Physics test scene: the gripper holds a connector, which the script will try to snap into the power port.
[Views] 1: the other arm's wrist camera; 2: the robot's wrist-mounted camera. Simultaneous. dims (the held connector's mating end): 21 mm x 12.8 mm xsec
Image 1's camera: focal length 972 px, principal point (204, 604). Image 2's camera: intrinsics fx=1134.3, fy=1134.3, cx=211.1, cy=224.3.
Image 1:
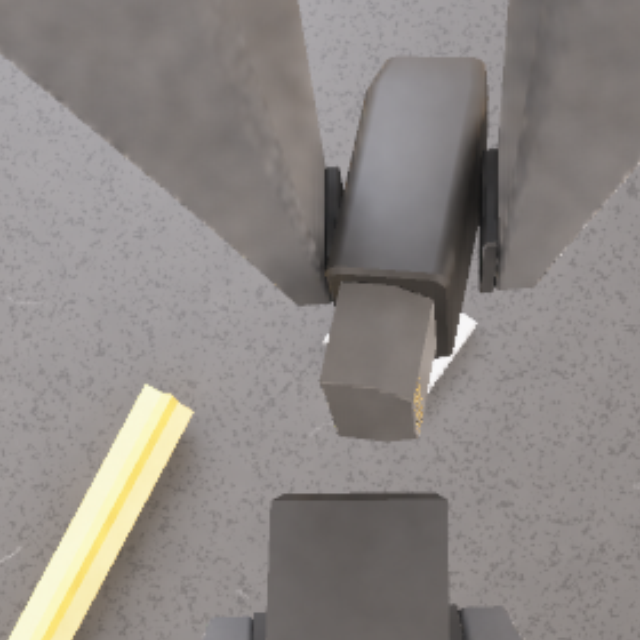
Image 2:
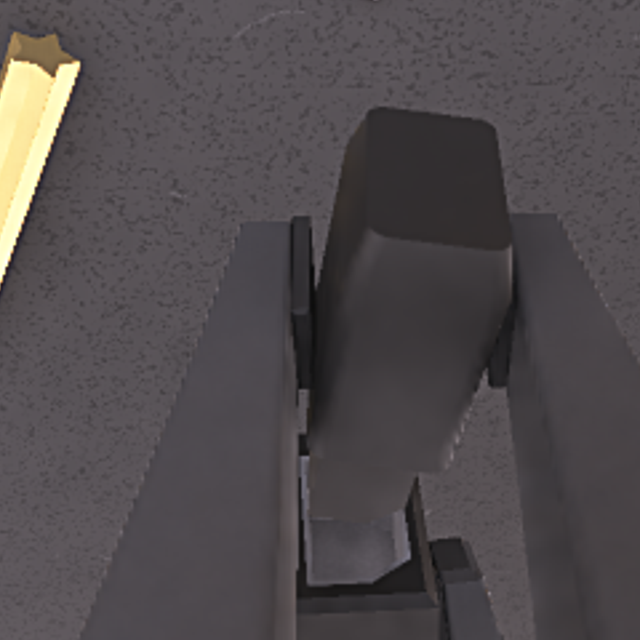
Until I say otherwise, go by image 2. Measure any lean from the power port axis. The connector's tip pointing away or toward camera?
away
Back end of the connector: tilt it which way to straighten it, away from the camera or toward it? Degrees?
Away from the camera, 3°
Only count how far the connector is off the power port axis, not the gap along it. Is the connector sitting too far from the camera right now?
No
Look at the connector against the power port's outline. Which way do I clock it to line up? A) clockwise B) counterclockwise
B
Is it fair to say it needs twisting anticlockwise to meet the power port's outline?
Yes
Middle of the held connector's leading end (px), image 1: (371, 416)
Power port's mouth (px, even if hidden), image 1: (366, 524)
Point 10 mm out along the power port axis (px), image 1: (367, 460)
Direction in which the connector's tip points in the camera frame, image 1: [-0.22, 0.97, -0.14]
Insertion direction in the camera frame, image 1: [-0.05, 0.97, -0.23]
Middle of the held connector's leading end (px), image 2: (356, 457)
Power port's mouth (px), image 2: (353, 514)
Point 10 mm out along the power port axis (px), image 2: (351, 471)
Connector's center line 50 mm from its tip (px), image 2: (434, 178)
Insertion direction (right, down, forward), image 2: [0.10, 0.77, 0.63]
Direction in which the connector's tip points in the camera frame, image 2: [-0.08, 0.74, 0.67]
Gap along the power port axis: 15.9 mm
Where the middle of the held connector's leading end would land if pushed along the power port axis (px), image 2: (358, 527)
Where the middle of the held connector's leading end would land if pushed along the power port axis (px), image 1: (370, 519)
